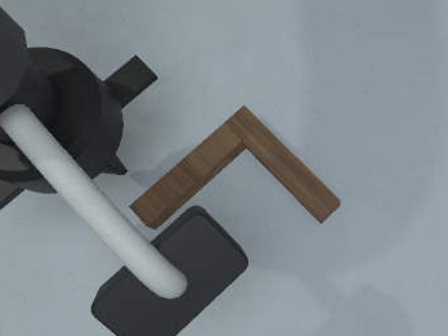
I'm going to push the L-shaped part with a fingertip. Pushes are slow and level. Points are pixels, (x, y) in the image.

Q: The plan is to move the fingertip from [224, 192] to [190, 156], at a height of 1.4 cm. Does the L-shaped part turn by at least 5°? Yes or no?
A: Yes
